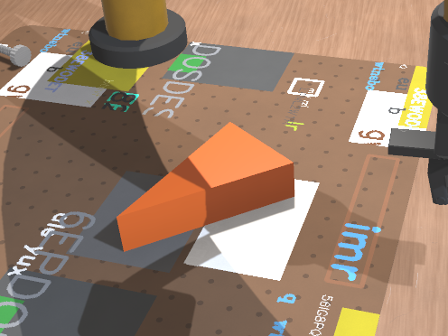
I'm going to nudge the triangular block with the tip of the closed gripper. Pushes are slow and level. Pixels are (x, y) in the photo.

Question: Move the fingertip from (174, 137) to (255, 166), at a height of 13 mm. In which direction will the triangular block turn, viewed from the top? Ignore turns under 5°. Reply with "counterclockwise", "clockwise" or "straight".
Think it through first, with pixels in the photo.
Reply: In the photo, it goes mostly right.
The center of mass is at (218, 181).
The push's line passes above the center of mass.
Pushing right, above the center of mass, turns it clockwise.
Answer: clockwise
